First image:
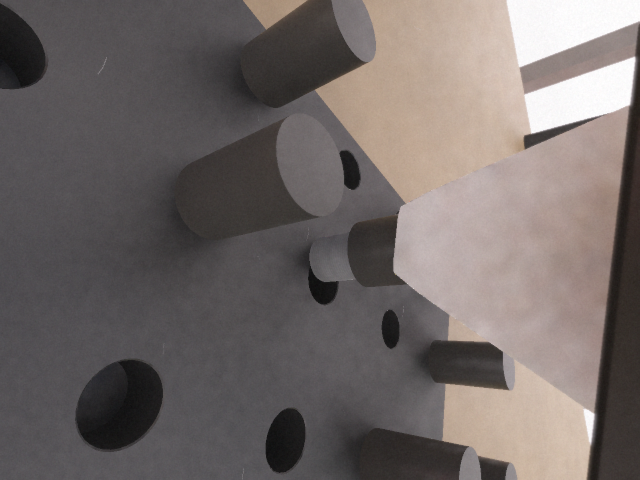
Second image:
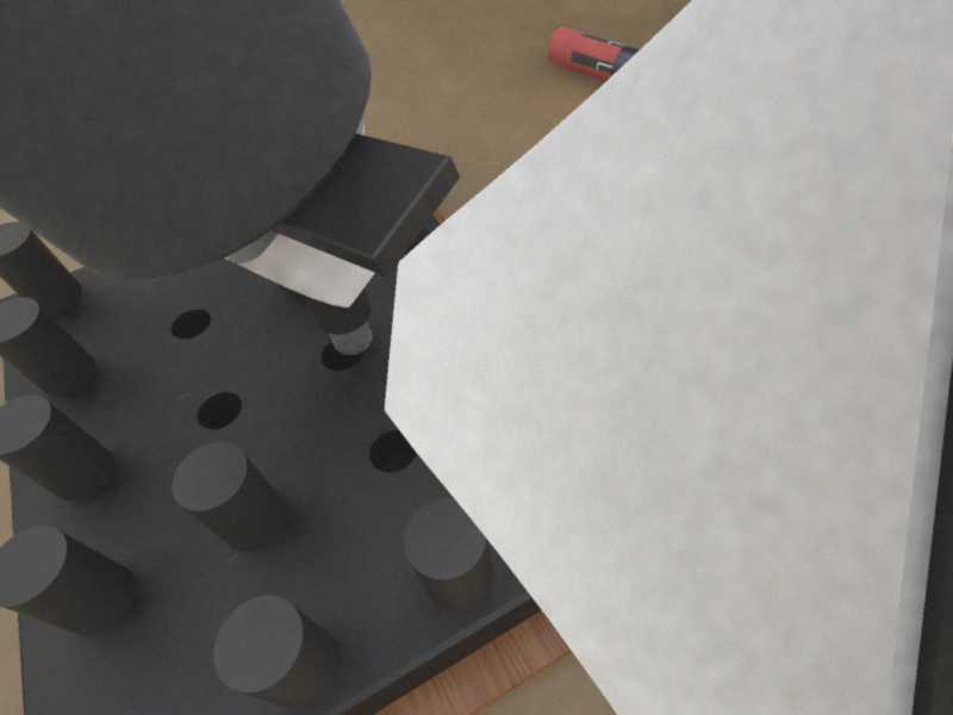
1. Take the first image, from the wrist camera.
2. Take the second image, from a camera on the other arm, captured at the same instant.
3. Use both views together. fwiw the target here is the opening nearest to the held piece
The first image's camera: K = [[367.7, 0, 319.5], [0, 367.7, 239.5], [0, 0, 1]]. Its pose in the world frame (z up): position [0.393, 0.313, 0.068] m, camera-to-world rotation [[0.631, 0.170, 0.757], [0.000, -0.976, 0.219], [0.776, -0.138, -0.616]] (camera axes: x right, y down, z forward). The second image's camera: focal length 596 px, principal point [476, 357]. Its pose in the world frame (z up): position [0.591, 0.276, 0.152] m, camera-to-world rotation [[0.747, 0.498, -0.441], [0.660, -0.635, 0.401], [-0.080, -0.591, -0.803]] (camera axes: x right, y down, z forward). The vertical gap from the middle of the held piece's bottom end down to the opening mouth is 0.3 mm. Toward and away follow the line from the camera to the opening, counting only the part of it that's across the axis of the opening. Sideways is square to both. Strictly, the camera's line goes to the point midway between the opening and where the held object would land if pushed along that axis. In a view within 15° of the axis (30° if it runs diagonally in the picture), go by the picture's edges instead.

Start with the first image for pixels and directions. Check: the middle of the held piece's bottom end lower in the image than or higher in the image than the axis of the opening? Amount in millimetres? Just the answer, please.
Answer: 5.8 mm higher
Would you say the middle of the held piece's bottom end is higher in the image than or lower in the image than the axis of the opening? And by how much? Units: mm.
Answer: 5.8 mm higher
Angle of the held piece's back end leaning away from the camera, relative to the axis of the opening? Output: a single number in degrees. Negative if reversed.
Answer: 1.6
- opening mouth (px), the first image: [324, 280]
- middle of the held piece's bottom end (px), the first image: [322, 259]
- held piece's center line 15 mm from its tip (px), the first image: [369, 253]
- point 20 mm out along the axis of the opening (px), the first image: [387, 274]
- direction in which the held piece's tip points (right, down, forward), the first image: [-0.79, 0.14, 0.59]
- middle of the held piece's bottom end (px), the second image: [353, 339]
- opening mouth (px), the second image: [342, 353]
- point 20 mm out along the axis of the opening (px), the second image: [324, 312]
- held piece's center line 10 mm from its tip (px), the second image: [345, 320]
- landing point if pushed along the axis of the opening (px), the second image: [353, 340]
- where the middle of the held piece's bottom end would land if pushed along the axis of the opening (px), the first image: [322, 259]
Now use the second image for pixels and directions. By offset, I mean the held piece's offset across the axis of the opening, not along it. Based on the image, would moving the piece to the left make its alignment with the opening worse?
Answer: No
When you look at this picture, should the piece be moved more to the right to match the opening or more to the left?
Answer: left
